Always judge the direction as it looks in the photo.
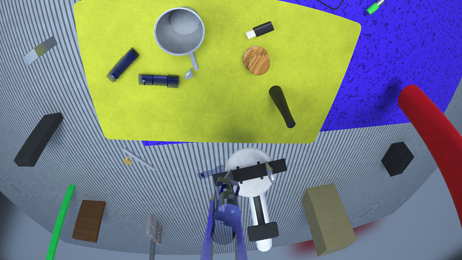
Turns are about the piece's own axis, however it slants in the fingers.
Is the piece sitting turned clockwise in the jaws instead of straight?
Yes
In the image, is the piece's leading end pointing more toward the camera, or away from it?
Away
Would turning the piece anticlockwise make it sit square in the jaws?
Yes
